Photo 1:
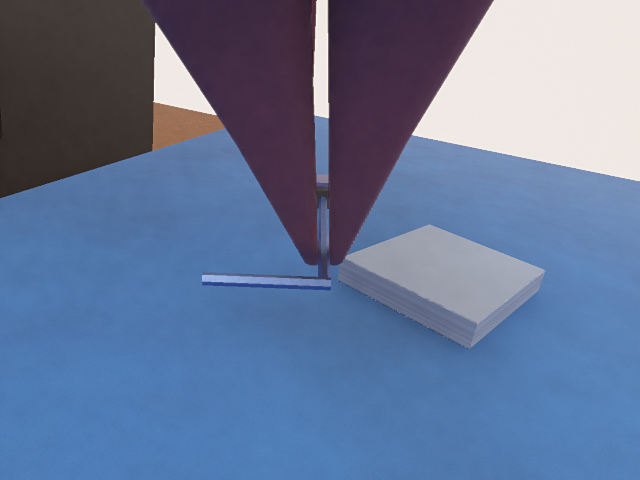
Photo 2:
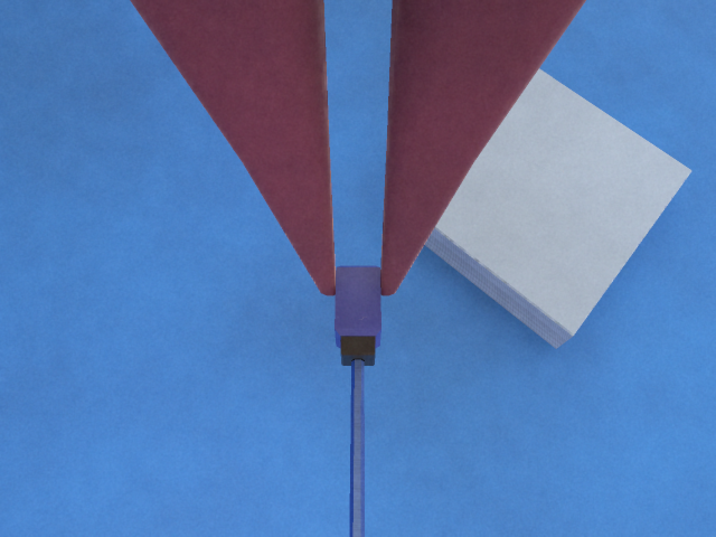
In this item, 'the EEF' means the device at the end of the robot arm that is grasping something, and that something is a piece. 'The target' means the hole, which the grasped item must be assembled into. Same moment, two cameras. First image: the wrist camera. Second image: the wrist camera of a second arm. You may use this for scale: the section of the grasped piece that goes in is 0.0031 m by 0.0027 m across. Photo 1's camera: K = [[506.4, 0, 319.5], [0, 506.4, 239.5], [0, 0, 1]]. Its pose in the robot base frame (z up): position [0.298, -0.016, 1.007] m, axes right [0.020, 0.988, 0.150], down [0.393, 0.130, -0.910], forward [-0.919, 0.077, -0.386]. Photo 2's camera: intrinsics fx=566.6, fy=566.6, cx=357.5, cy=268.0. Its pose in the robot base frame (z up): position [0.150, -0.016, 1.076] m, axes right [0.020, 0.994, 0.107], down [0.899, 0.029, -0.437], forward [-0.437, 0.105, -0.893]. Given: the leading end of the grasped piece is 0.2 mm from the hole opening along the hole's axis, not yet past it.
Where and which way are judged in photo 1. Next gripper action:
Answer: It's lined up and straight, so guide it straight in.
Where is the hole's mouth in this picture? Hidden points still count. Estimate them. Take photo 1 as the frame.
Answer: (322, 199)
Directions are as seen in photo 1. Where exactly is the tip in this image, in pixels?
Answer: (322, 199)
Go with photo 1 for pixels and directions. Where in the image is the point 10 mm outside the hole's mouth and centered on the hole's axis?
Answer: (323, 206)
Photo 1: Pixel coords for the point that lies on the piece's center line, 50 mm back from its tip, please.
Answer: (323, 240)
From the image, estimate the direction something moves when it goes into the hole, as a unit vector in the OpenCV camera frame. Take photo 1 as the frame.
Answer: [0.00, -0.32, 0.95]
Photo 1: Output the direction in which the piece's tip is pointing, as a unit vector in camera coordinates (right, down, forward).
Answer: [0.00, -0.32, 0.95]
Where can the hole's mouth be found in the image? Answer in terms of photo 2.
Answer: (358, 360)
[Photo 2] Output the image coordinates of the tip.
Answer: (357, 361)
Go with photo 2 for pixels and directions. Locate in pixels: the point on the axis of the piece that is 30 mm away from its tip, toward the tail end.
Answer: (357, 495)
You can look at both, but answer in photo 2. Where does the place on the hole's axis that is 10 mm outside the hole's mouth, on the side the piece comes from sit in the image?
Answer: (358, 401)
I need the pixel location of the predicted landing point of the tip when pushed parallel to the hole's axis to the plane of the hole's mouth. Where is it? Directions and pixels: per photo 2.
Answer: (357, 360)
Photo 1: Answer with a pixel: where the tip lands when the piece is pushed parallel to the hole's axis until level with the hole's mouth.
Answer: (322, 199)
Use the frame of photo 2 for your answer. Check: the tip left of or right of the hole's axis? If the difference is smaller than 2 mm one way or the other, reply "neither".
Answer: neither
